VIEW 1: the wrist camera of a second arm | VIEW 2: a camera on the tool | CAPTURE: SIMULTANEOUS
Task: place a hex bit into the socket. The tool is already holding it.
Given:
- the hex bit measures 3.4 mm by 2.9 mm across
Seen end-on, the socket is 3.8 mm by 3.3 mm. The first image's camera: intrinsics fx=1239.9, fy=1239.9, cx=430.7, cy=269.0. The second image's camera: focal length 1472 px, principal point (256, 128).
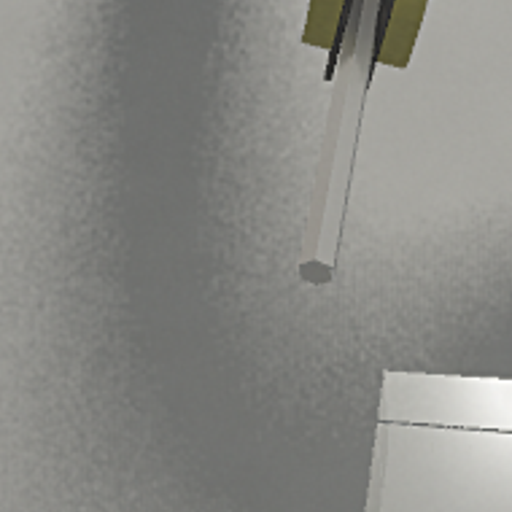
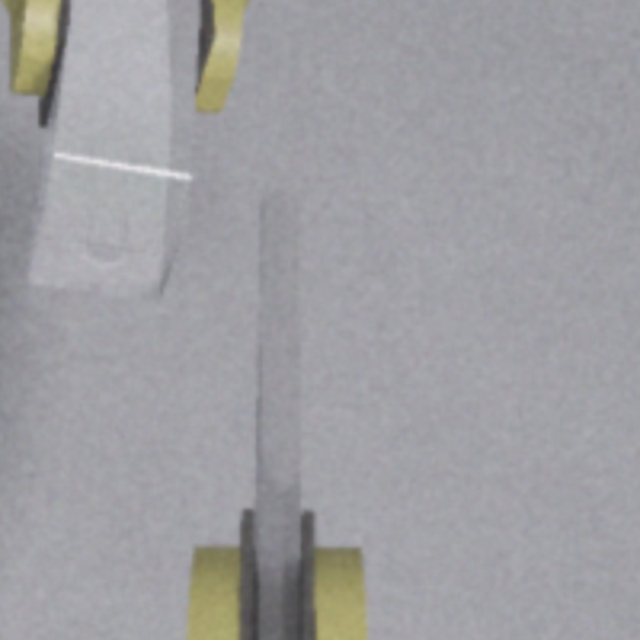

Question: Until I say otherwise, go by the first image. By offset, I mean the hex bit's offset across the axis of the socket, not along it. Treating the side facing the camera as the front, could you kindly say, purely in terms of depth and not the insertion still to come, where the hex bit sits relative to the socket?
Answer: In front of it

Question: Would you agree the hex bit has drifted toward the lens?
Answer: Yes

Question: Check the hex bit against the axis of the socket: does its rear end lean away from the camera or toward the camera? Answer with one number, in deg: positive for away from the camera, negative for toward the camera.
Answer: 1

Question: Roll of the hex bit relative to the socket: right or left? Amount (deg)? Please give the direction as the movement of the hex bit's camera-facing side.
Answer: Unclear from this view: probably between 25° left and 7° right. A closer look or another angle would help.
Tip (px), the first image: (315, 274)
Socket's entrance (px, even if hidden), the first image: (454, 416)
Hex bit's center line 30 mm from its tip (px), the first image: (358, 41)
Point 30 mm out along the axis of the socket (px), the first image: (475, 176)
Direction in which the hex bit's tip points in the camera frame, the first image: [-0.08, 0.77, -0.64]
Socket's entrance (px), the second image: (105, 255)
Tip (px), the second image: (279, 199)
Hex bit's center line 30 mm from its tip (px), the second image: (277, 554)
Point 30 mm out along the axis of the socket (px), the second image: (73, 579)
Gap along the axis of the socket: 2.8 mm
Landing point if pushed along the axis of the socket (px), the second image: (279, 172)
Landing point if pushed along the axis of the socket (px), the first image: (311, 300)

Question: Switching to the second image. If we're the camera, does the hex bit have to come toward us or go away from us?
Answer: away from us

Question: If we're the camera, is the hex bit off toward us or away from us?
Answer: toward us
